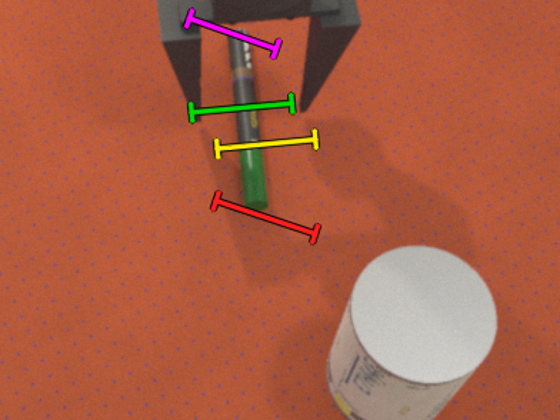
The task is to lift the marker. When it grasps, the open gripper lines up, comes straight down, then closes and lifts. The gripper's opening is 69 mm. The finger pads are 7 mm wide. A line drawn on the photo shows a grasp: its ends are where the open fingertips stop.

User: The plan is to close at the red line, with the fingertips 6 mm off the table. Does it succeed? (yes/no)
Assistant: no
